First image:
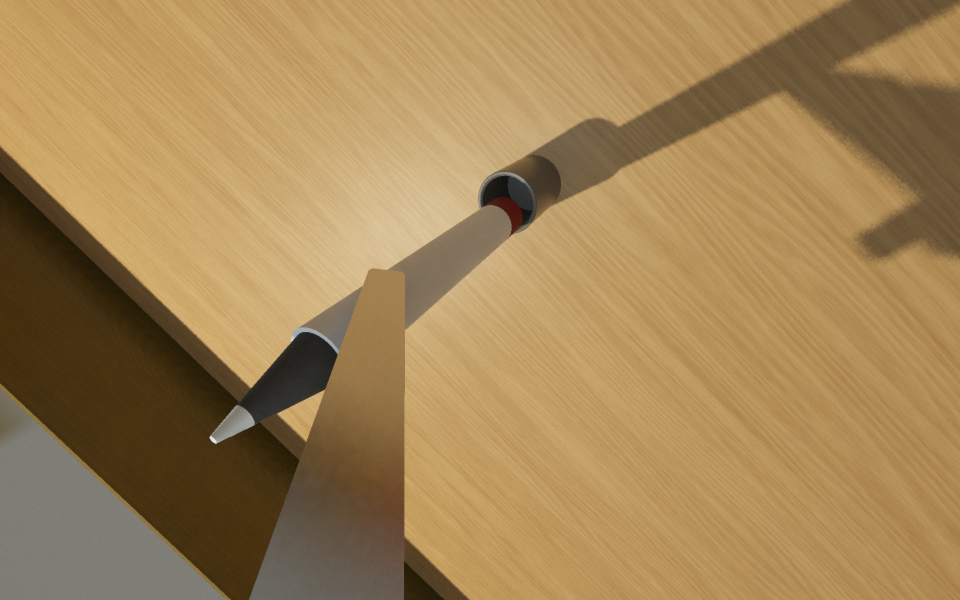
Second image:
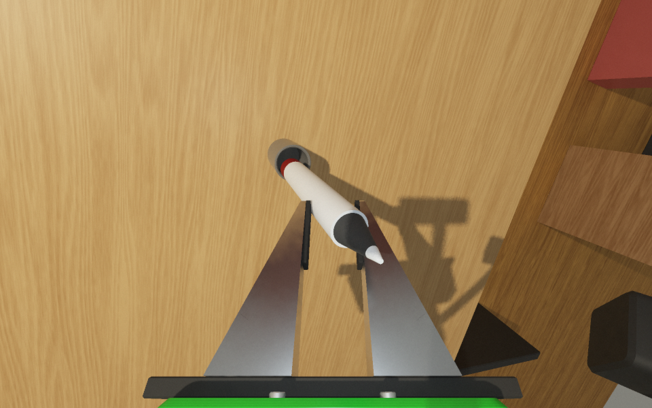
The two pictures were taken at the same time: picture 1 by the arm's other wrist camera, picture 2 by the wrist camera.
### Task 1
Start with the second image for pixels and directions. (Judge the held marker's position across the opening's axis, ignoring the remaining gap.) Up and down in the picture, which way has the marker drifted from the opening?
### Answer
Down
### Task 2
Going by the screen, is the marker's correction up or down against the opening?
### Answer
The correction is up on the screen.
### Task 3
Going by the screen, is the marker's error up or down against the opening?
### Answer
The error is down on the screen.
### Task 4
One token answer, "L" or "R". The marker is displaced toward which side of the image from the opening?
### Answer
L
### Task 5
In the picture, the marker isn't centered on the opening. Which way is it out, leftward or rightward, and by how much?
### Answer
Leftward, 2.8 mm
